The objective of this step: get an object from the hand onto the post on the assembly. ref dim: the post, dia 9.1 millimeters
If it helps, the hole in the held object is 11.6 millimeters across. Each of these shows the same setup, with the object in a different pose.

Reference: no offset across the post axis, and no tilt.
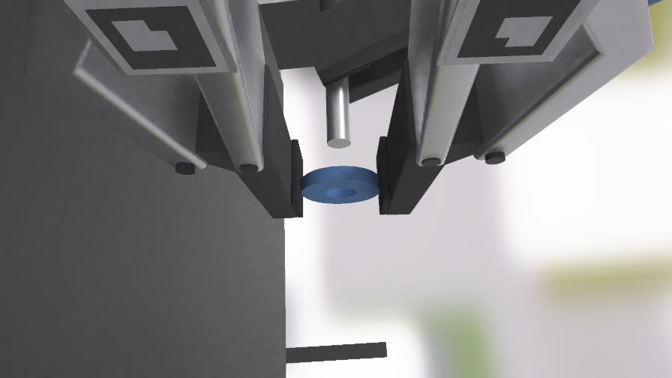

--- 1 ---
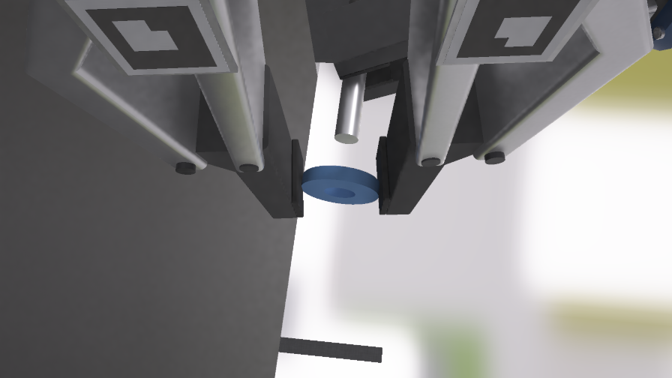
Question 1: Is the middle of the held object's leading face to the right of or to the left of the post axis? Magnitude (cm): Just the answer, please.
0.02 cm right
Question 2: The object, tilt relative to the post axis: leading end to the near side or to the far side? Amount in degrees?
0°
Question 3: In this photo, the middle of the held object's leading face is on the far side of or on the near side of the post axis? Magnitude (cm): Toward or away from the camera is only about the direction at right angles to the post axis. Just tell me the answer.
0.24 cm to the far side
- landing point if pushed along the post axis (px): [346, 141]
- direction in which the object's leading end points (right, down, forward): [0.13, -0.94, 0.30]

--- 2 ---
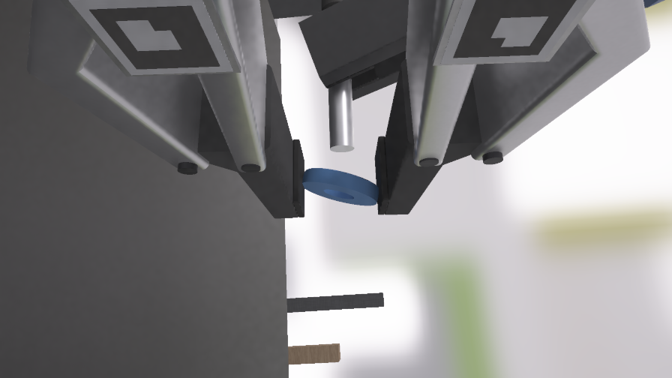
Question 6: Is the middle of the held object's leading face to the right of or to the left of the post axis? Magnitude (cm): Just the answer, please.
0.04 cm left
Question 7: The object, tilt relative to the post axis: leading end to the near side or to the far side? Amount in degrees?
1° to the far side
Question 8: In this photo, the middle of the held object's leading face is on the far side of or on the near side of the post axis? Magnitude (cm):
0.03 cm to the far side
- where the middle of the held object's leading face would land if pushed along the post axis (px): [341, 149]
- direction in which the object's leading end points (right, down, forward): [0.24, -0.95, 0.20]

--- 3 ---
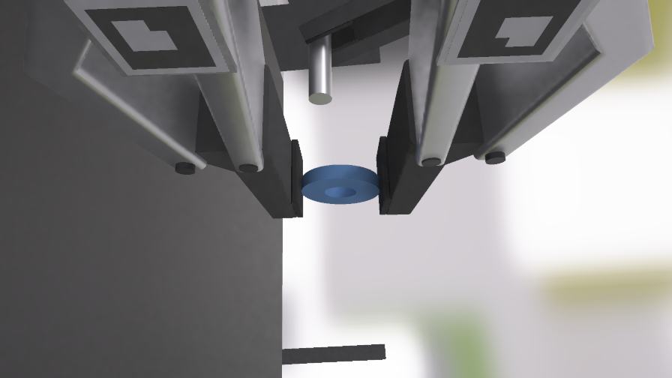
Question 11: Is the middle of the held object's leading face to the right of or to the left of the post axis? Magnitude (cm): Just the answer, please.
0.72 cm right
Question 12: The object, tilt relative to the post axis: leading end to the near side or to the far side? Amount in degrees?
1° to the far side
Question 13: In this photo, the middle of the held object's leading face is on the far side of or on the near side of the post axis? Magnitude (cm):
0.34 cm to the far side
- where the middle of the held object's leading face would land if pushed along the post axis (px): [338, 103]
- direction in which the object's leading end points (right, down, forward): [0.00, -0.94, 0.34]

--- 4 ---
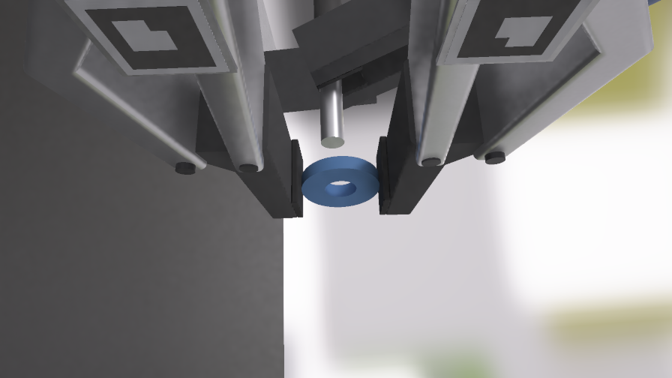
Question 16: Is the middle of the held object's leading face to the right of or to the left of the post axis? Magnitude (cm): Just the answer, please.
0.23 cm right
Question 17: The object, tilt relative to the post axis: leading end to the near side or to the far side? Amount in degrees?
6° to the far side
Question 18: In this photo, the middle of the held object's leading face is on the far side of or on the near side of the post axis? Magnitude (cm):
0.00 cm
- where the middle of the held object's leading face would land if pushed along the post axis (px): [338, 142]
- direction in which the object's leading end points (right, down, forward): [-0.04, -0.87, 0.50]

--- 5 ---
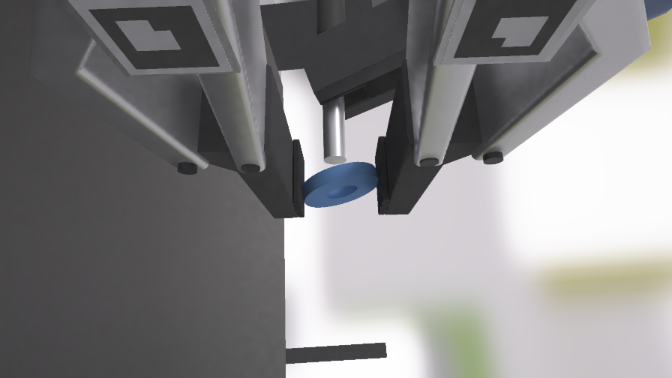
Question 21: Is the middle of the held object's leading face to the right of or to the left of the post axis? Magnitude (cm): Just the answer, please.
0.10 cm right
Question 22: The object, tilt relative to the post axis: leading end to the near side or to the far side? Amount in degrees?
1° to the far side
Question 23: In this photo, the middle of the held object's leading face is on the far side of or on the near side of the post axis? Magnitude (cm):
0.87 cm to the near side
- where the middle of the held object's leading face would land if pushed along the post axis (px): [337, 151]
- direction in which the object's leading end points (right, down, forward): [-0.27, -0.91, 0.32]

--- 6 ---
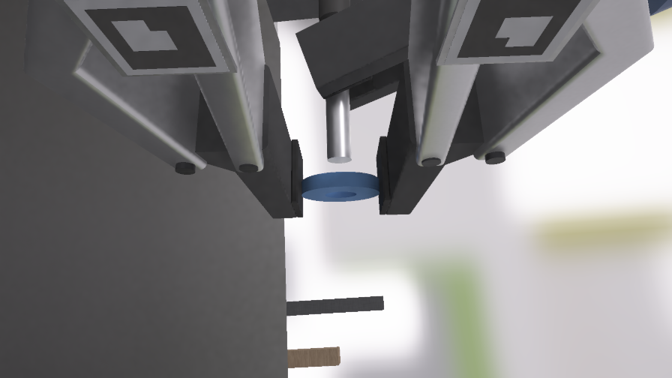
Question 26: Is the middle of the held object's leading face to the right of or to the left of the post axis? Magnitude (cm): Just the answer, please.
0.00 cm
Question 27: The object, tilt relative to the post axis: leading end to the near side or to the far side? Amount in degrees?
0°
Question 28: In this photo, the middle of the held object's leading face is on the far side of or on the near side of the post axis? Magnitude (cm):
0.06 cm to the far side
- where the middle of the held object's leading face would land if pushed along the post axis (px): [339, 160]
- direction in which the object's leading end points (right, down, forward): [-0.03, -0.98, 0.21]
